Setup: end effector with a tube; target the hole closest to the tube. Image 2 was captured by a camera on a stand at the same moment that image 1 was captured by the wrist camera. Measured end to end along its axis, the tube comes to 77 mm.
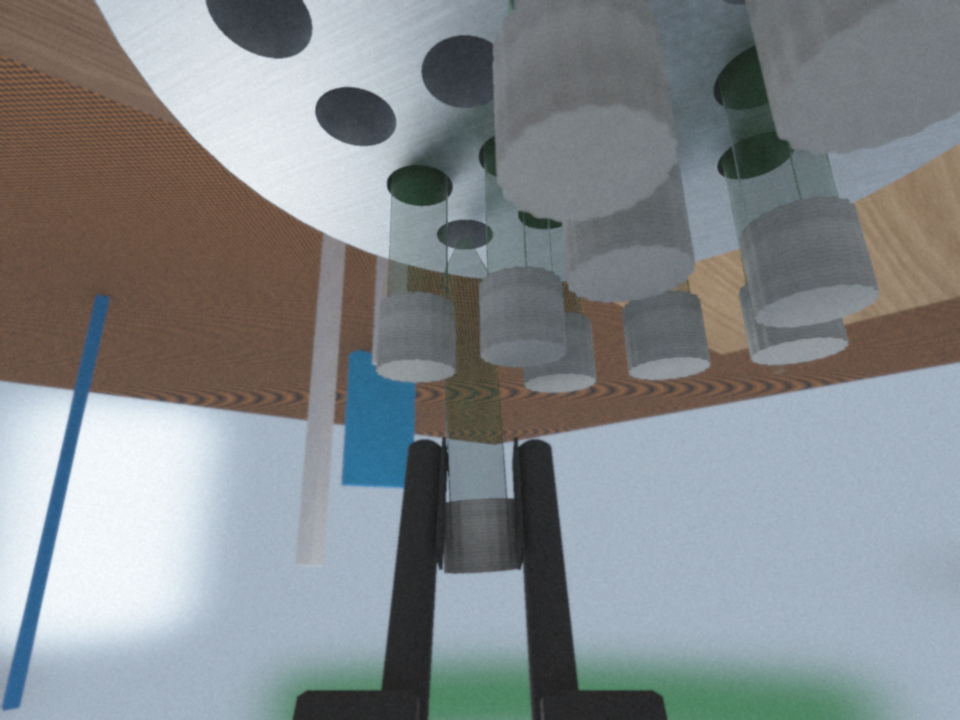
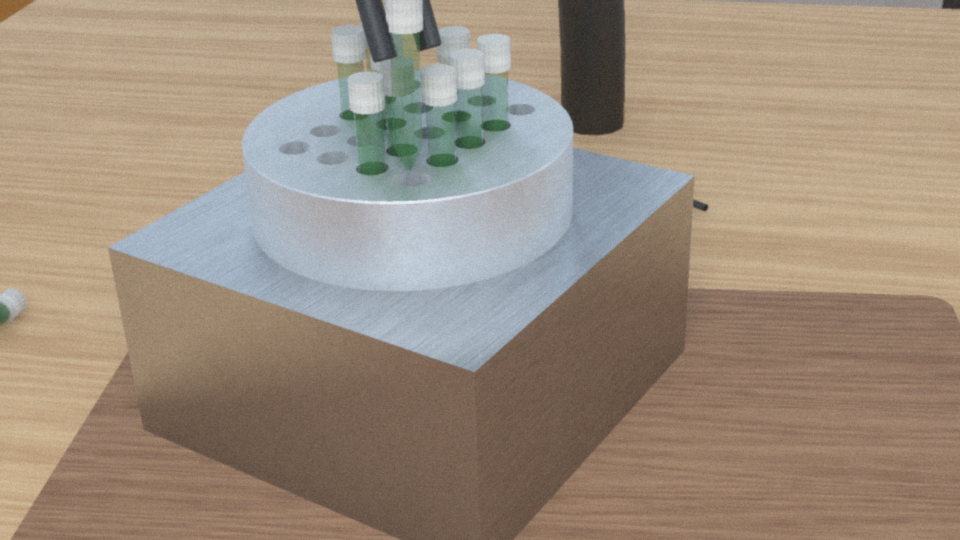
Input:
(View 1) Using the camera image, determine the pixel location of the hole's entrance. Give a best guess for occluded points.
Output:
[465, 235]

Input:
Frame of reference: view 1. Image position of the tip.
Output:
[464, 240]

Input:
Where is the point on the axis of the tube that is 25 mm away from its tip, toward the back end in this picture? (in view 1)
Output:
[469, 332]

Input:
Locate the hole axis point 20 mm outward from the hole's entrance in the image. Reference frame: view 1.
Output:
[465, 305]

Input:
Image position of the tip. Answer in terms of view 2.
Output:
[408, 169]

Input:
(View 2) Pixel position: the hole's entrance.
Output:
[413, 179]

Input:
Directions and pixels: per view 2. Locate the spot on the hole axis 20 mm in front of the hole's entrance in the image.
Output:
[410, 137]

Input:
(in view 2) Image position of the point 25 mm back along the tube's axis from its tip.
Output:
[407, 115]

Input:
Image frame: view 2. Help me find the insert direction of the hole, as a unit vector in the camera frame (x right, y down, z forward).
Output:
[0.03, 0.87, 0.49]

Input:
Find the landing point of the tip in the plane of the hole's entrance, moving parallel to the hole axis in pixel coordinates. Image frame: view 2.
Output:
[409, 176]

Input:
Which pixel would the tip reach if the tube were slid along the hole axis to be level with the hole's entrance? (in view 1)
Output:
[463, 228]

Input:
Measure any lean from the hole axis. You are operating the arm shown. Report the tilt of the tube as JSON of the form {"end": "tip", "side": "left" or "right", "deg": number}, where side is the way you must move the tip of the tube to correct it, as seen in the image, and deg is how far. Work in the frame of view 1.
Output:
{"end": "tip", "side": "right", "deg": 2}

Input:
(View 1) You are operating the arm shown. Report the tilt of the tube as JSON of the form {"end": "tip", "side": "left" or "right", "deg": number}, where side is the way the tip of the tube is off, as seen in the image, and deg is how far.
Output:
{"end": "tip", "side": "left", "deg": 2}

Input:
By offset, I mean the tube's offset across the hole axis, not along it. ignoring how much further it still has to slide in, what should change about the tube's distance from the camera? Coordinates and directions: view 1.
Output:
make it farther

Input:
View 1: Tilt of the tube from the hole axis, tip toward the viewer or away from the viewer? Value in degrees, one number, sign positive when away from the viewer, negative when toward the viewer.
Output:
1
